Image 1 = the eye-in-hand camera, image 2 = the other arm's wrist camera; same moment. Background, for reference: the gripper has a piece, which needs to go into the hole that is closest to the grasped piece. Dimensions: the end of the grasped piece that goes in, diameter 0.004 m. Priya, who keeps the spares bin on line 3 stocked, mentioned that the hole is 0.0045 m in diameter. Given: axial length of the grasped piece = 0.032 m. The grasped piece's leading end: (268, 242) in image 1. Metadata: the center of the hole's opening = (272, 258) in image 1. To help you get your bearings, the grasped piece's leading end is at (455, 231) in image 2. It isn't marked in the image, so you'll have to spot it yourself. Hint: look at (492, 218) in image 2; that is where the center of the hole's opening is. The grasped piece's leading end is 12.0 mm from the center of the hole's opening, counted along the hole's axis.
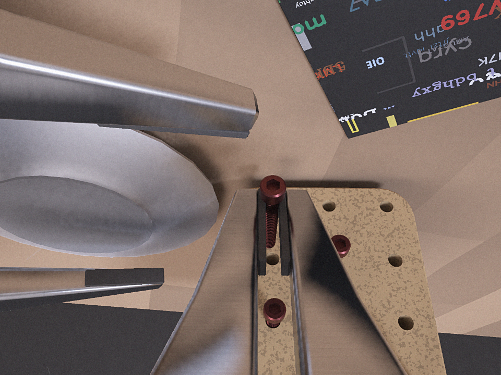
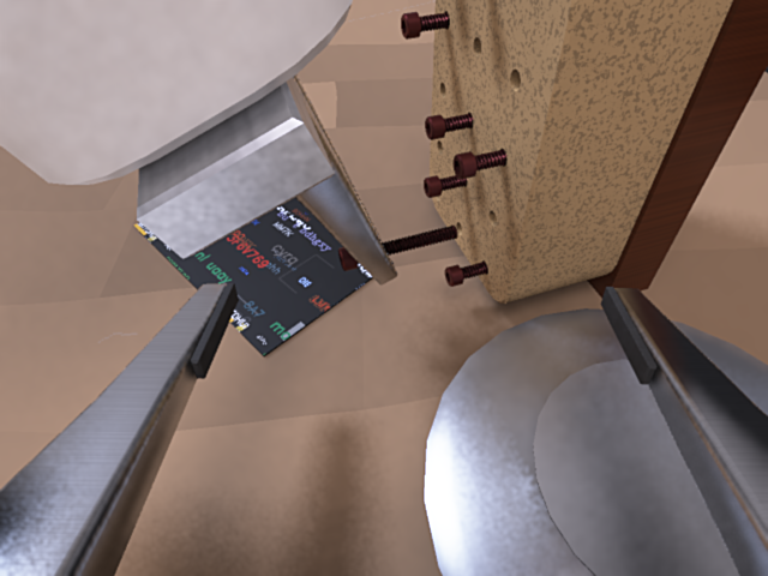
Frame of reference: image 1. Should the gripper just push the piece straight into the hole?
Not yet. Shift the piece 1.5 mm right. Then push it straight in.
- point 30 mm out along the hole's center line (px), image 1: (276, 214)
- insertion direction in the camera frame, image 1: [0.00, 0.52, 0.85]
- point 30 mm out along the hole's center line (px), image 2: (390, 243)
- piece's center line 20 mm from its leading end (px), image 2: (385, 249)
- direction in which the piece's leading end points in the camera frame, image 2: [0.95, -0.25, 0.20]
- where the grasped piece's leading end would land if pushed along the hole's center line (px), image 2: (495, 221)
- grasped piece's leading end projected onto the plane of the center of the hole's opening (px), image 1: (267, 258)
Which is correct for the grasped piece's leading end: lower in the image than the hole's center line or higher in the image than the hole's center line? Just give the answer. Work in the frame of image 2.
lower
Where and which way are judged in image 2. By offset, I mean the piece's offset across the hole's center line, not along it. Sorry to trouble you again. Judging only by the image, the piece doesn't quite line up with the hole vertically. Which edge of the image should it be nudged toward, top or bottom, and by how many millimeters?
Top, 1.1 mm
